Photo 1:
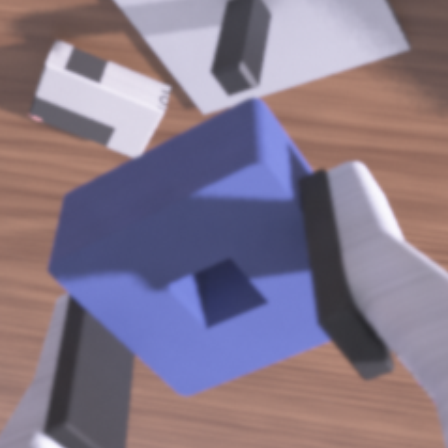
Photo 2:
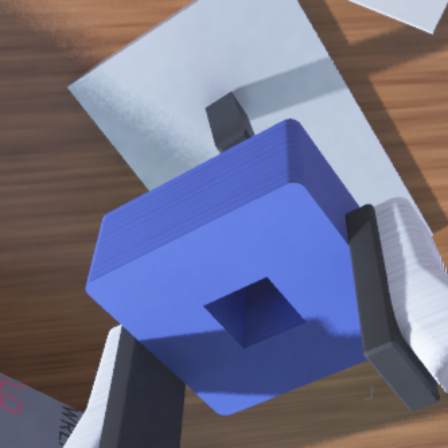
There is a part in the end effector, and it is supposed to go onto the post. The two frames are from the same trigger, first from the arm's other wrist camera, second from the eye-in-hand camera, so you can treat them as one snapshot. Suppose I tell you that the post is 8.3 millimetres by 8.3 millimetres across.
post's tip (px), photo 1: (234, 82)
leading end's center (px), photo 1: (217, 222)
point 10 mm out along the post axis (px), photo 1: (227, 113)
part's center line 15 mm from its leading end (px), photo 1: (217, 280)
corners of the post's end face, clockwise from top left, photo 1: (215, 76), (239, 68), (253, 87), (229, 95)
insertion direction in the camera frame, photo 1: [0.16, -0.74, 0.65]
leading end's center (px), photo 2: (255, 243)
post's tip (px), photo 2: (239, 152)
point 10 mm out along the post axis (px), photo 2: (245, 169)
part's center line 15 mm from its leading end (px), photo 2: (255, 300)
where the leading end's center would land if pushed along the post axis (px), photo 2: (229, 158)
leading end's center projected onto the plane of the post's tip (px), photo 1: (244, 78)

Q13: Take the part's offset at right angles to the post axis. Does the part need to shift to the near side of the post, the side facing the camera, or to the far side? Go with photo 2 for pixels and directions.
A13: near

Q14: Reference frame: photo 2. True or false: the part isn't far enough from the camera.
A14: False

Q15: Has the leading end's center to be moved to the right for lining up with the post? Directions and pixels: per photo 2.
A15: yes

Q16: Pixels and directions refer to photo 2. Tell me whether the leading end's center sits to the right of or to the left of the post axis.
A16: left

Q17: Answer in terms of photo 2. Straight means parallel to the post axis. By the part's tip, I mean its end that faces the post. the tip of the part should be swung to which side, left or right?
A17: left

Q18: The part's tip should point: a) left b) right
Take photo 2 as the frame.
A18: a

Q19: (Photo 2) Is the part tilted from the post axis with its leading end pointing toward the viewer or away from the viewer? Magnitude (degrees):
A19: toward, 8°

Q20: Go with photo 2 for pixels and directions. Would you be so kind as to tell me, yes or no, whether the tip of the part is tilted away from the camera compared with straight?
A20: No

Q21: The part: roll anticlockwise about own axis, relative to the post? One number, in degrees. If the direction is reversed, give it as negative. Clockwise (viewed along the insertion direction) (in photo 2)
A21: +2

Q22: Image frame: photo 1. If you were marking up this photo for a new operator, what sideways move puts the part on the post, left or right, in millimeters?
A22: Left, 2.2 mm
